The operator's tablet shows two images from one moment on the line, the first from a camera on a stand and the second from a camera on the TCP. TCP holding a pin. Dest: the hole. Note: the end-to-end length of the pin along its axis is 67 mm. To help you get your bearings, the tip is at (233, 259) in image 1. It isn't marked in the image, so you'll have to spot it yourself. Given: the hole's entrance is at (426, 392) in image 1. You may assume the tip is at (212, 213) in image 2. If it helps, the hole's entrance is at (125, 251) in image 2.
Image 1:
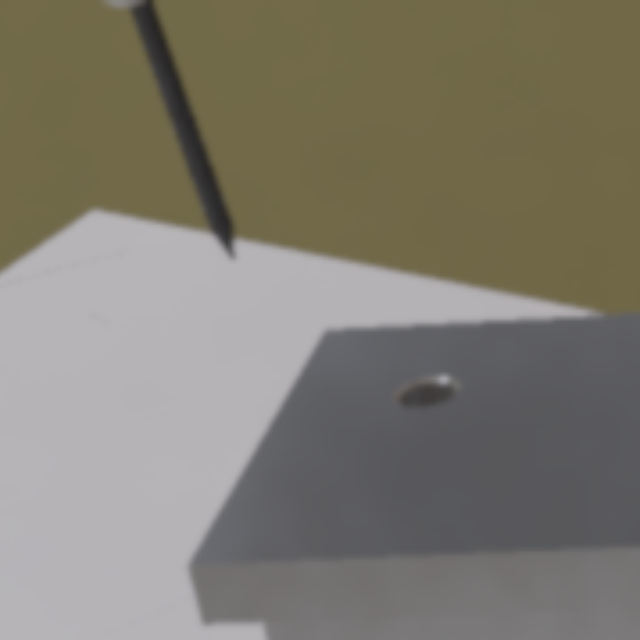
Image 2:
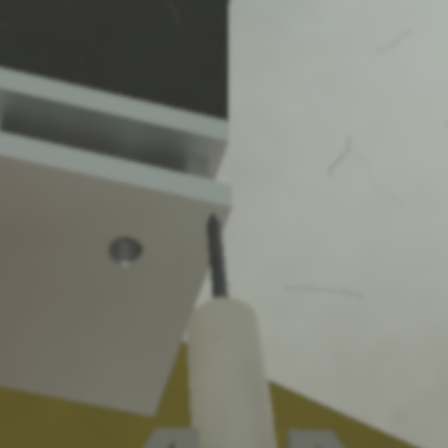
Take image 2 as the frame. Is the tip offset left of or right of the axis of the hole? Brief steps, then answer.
Tip at (212, 213), hole at (125, 251)
Gap along the axis ≈ 8.0 mm
Pushed straight in, it lands at (211, 174)
Its miss has a component of 84.3 px right
Scale that way ≈ 7.68 px/mm
Offset = 84.3 / 7.68 = 11.0 mm
=> right

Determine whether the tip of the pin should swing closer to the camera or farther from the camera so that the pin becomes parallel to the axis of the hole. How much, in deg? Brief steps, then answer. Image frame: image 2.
If it were straight, the pin would be seen about 38° from end-on
It's seen about 32° from end-on
Its rear end leans 38 - 32 = 6° closer to the camera, so its tip points farther from the camera
=> closer, 6°

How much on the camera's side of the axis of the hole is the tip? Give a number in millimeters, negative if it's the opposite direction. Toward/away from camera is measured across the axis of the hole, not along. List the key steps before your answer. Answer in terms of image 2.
Image 2: tip at (212, 213), hole at (125, 251)
Image 1: tip at (233, 259), hole at (426, 392)
Let g be the gap along the axis, d the offset away from image 2's camera, and s the offset to the right in image 2
s ≈ 11.0 mm
In image 2 it looks -5.2 mm out along the axis: 0.64 g + 0.77 d - 0.04 s = -5.2
In image 1 it looks 12.4 mm out along the axis: 0.9 g - 0.04 d + 0.43 s = 12.4
Solving: g = 8.0 mm, d = -12.8 mm
=> 12.8

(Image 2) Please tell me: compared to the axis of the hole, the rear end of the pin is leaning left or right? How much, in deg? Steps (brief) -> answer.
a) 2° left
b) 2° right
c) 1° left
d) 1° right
Tip at (212, 213)
30 mm back along its center line: (227, 368)
If it were straight, that would be at (217, 393)
The difference has a component of 8.9 px right
At about 9.67 px/mm, that's 8.9 / 9.67 = 0.9 mm
Its rear end leans asin(0.9 / 30) = 2° that way, so its tip points left
=> b
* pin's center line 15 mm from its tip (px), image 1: (166, 74)
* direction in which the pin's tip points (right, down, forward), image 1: [0.23, 0.83, 0.51]
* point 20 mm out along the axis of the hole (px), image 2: (119, 359)
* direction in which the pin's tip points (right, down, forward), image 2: [-0.04, -0.40, 0.91]
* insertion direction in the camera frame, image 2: [-0.01, -0.50, 0.87]
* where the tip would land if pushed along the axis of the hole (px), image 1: (256, 355)

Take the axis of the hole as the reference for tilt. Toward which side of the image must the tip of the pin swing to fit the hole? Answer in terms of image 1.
Left
